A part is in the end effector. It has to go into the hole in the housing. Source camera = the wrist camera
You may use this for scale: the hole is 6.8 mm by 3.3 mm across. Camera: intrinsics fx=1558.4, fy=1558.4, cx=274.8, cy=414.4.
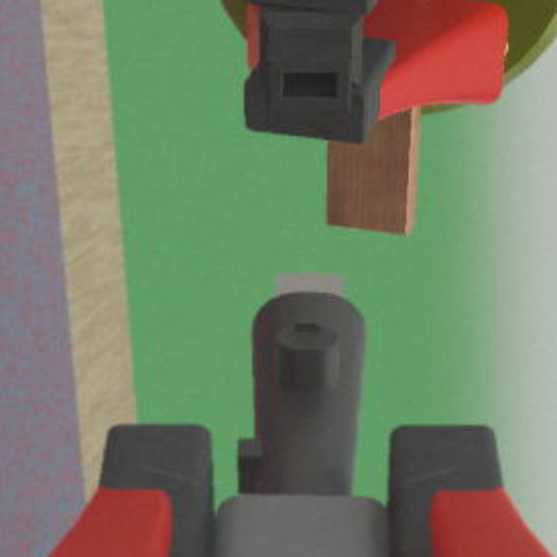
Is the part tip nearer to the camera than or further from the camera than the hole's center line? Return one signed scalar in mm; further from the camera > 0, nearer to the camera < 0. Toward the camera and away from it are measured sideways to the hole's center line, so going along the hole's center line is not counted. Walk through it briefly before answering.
Tip at (310, 286), hole at (308, 86)
Gap along the axis ≈ 54.4 mm
Pushed straight in, it lands at (317, 71)
Its miss has a component of 15.3 px nearer to the camera
Scale that way ≈ 7.34 px/mm
Offset = 15.3 / 7.34 = 2.1 mm
=> -2.1

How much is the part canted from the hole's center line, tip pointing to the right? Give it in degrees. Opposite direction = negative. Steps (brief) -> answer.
Tip at (310, 286)
30 mm back along its center line: (304, 467)
If it were straight, that would be at (304, 467)
The difference has a component of 0.0 px to the left
At about 11.94 px/mm, that's 0.0 / 11.94 = 0.0 mm
Its tail end leans asin(0.0 / 30) = 0° that way
=> 0

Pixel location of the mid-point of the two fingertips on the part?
(300, 509)

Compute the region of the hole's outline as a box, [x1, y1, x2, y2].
[282, 73, 335, 98]

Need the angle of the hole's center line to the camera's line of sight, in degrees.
23

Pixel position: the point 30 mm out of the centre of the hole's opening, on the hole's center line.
(304, 192)
